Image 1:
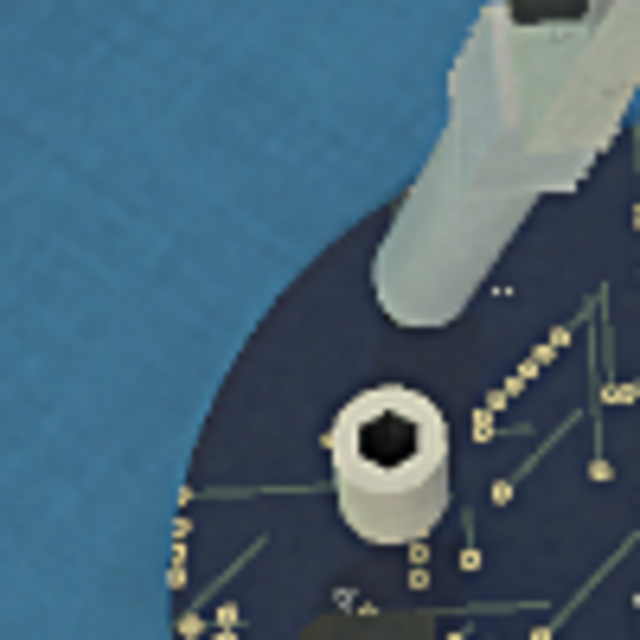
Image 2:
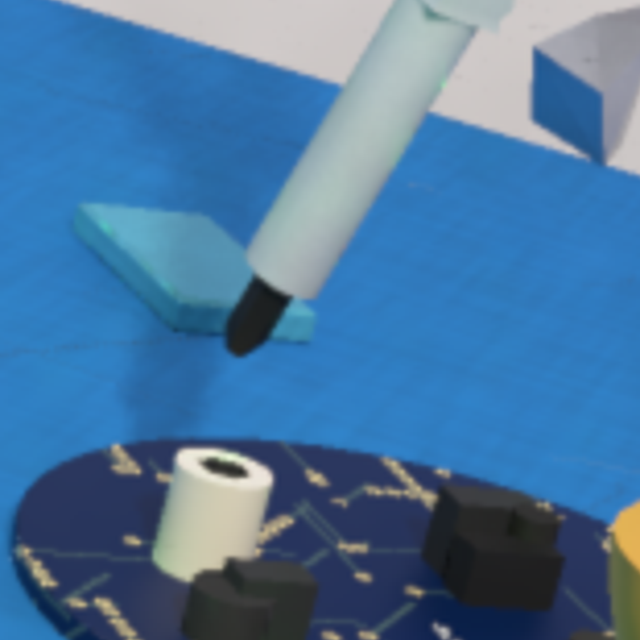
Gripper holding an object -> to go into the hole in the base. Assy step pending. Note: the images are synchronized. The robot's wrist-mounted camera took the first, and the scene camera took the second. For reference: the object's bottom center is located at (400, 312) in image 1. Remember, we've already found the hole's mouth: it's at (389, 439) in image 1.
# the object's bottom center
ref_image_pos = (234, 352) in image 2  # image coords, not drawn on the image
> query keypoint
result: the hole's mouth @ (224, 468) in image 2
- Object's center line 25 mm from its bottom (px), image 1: (468, 202)
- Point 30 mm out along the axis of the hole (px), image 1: (370, 248)
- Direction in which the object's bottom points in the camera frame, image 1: [-0.29, 0.46, 0.84]
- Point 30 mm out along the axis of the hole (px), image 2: (302, 151)
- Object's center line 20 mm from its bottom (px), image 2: (342, 170)
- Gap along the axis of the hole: 8.8 mm
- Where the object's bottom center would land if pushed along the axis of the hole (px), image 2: (212, 441)
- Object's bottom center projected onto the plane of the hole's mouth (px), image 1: (404, 365)
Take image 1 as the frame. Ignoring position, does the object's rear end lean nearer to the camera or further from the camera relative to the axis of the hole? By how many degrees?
12° nearer
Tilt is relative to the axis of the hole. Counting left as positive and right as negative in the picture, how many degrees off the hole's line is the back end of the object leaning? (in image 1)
-12°
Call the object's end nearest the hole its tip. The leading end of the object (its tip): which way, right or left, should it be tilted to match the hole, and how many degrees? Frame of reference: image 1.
Right, 12°
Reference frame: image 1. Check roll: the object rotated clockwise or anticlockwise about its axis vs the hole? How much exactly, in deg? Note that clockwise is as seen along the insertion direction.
Hard to tell from this view: somewhere between 11° clockwise and 19° anticlockwise. I'd look again from closer, or from another side.
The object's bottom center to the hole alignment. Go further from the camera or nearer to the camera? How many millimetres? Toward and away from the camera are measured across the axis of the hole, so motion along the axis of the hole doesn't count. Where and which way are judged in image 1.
6.2 mm nearer
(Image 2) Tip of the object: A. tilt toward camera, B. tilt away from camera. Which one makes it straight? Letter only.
A
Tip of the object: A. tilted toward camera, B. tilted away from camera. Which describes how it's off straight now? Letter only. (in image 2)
B
